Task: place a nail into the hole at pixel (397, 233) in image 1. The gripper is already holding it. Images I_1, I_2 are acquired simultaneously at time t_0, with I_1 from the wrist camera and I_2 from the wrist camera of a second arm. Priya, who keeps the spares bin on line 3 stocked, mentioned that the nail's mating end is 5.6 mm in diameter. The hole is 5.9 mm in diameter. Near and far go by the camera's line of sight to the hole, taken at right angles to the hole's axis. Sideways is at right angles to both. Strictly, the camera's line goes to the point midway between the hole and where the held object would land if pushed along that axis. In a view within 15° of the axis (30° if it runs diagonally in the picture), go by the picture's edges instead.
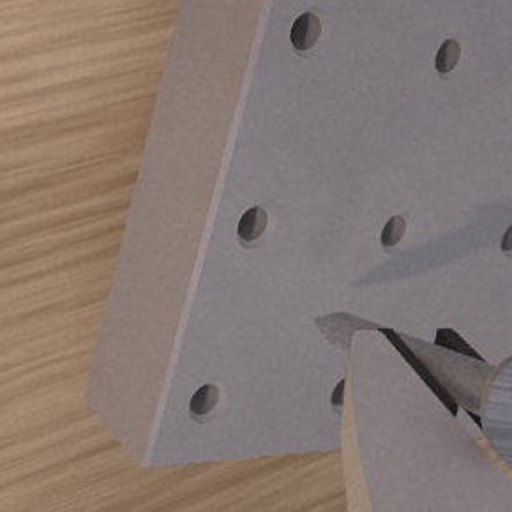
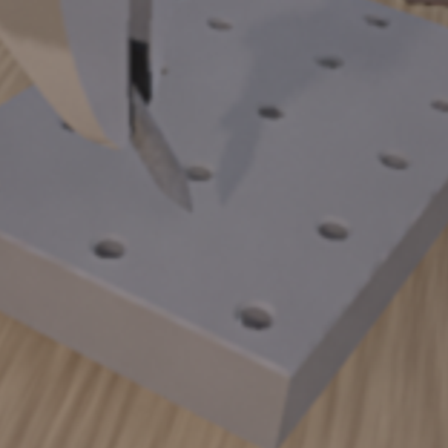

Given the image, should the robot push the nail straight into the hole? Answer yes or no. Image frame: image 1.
No. Swing the nail's rear end 8° down in the image and 27° farther from the camera, pivoting on its tip. Move the nail 1.92 cm up in the image and 1.74 cm farther from the camera. Then guide it straight in.
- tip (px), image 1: [316, 320]
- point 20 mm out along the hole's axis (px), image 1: [508, 287]
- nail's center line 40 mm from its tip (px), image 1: [486, 390]
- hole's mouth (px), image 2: [198, 170]
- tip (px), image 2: [190, 211]
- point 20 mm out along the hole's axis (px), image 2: [205, 87]
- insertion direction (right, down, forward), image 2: [-0.02, 0.73, 0.68]
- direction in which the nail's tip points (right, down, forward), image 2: [0.44, 0.56, 0.70]
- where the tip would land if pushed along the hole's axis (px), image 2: [187, 247]
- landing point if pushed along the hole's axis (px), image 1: [278, 294]

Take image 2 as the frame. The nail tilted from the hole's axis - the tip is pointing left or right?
right

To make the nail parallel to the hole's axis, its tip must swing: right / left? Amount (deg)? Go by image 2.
left, 26°
